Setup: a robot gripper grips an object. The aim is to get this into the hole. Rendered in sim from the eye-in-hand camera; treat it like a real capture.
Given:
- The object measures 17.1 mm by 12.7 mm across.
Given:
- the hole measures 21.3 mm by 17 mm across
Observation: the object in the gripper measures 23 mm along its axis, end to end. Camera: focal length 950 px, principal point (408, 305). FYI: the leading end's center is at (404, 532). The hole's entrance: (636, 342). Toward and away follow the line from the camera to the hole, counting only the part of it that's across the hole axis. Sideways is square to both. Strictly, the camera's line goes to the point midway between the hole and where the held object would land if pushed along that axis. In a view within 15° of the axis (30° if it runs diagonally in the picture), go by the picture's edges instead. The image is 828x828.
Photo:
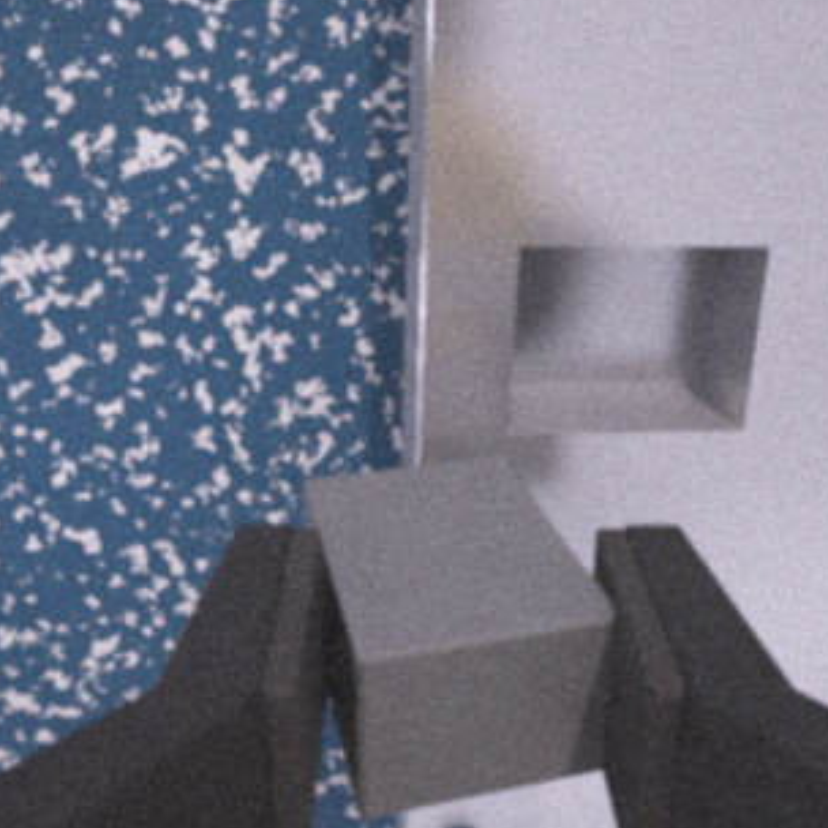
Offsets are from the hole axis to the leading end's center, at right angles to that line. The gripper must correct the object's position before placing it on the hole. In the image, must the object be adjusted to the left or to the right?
To the right
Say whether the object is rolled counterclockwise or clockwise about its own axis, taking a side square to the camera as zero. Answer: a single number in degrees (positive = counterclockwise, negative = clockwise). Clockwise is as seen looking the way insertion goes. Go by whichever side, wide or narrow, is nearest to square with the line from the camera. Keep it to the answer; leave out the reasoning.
-21
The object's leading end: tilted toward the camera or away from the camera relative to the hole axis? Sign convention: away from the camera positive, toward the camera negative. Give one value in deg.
-4
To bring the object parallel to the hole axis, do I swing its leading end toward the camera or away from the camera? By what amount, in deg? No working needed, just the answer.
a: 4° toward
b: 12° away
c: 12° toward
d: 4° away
d
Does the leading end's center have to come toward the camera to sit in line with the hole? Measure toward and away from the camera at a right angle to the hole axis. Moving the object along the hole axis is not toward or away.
Yes
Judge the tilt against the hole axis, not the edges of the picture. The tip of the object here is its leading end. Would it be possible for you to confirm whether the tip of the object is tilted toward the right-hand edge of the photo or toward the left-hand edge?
It is tilted toward the left-hand edge.
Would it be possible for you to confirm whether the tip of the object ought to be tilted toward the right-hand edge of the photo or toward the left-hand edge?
It ought to be tilted toward the right-hand edge.
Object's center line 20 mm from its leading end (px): (476, 689)
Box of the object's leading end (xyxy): [302, 454, 500, 610]
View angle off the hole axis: 27°
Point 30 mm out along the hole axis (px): (803, 528)
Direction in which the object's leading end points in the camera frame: [-0.24, -0.30, 0.92]
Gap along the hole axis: 2.9 mm
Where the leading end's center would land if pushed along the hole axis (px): (401, 514)
